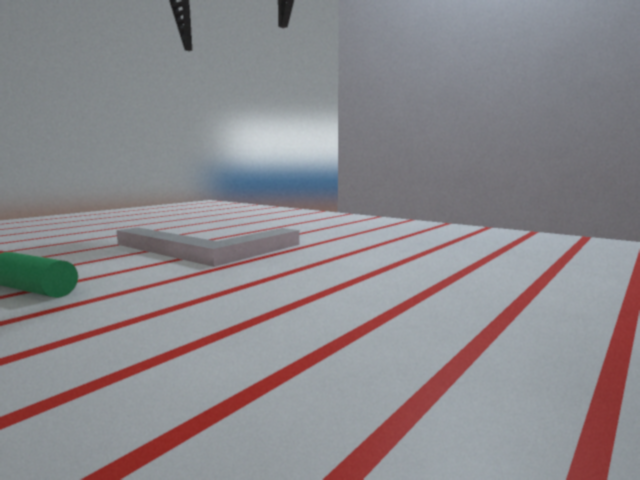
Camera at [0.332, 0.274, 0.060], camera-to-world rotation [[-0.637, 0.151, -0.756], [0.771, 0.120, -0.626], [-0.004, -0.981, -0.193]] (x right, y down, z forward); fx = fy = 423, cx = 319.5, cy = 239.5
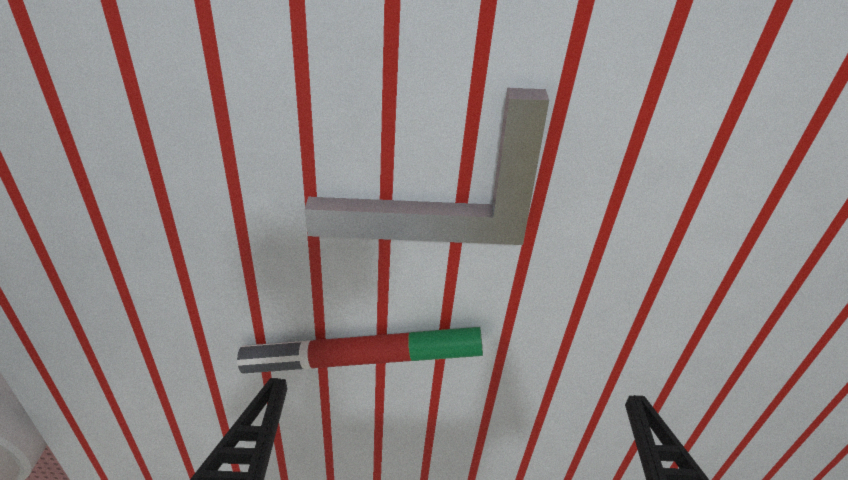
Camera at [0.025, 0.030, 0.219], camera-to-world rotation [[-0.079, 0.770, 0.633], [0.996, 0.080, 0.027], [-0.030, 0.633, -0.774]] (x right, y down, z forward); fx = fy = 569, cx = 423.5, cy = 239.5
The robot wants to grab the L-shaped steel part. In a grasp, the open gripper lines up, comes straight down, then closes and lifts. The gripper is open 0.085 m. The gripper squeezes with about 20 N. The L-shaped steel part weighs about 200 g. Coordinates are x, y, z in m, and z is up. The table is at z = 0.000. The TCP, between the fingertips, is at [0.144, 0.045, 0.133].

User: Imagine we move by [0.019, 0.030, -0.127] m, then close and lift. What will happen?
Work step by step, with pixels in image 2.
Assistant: Open fingertips: [418, 178] and [609, 188]
Their height above the table: 0.006 m
Way in: clear.
The fingers overlap it by 0.004 m from their tips.
Width at the pads: 0.015 m
Once gripped, the pads press on it head-on.
Weight: about 200 g
Center of mass: [450, 199], 0.030 m horizontally from the middle of where it's gripped
The pads can hold that.
Answer: It's held firmly, and lifts cleanly.

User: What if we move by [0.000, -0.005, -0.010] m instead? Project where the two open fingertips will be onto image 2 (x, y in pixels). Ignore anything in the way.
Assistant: [274, 351] and [596, 366]

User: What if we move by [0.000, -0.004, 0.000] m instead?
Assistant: [269, 382] and [609, 398]

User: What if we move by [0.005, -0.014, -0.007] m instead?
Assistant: [242, 367] and [564, 383]

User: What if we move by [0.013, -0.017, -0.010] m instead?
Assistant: [237, 375] and [543, 390]
